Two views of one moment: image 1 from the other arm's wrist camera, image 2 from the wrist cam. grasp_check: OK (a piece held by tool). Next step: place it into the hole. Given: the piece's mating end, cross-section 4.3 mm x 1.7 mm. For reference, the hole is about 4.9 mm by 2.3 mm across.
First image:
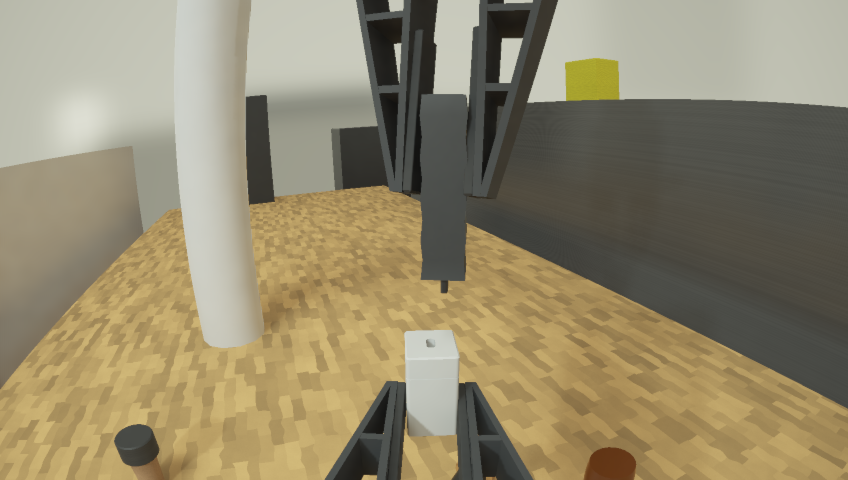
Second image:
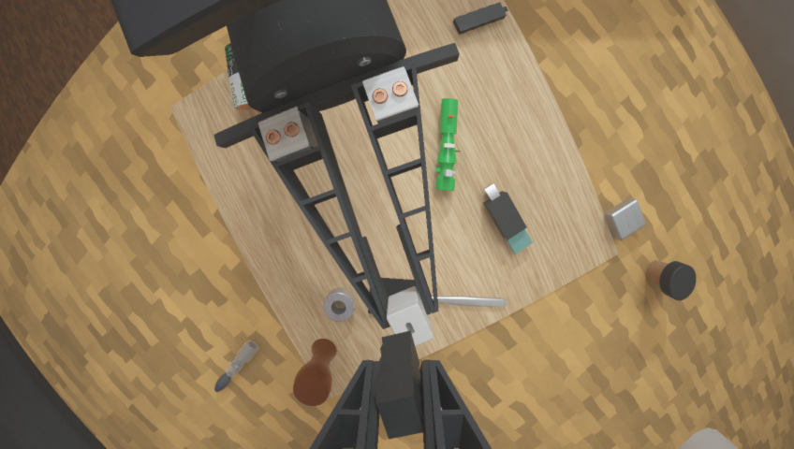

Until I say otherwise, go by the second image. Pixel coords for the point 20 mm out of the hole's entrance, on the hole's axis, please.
x=411, y=351
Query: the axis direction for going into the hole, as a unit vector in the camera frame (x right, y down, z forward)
[0.01, -0.15, 0.99]
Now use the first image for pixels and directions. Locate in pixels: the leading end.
x=444, y=290
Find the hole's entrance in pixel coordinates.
x=430, y=343
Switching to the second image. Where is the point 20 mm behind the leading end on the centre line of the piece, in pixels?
x=400, y=371
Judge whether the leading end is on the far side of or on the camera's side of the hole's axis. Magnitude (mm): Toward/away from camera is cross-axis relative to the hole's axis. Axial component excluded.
0.1 mm to the camera's side
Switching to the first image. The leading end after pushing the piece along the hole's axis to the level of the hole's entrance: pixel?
x=443, y=345
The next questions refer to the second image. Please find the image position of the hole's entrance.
x=410, y=328
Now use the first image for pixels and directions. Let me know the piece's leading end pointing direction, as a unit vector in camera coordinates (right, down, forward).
[0.00, 0.97, 0.26]
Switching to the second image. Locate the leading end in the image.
x=400, y=344
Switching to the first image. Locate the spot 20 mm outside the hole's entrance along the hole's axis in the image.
x=430, y=267
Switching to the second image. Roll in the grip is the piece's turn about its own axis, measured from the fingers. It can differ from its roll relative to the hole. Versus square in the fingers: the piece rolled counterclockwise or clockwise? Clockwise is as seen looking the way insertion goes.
counterclockwise
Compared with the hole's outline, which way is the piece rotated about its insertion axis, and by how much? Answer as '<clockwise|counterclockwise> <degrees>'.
clockwise 9.4
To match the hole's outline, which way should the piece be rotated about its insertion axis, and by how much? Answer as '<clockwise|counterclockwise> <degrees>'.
counterclockwise 9.4
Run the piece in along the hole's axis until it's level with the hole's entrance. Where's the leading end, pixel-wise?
x=400, y=328
